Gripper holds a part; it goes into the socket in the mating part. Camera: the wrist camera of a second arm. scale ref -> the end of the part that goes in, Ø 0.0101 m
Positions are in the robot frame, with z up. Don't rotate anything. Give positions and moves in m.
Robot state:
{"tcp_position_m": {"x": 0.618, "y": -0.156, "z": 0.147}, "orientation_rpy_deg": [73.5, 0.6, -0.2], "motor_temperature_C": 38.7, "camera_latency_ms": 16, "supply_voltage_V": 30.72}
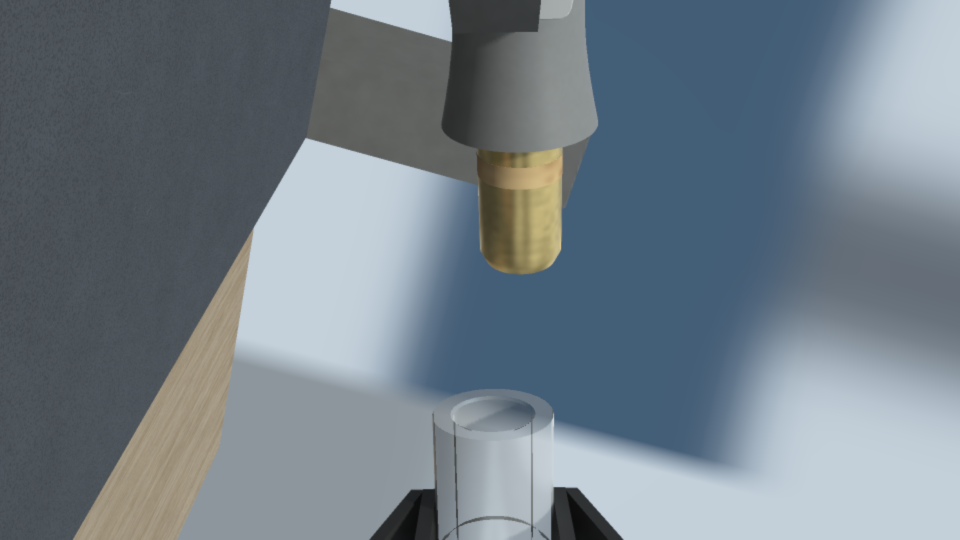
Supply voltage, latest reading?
30.72 V
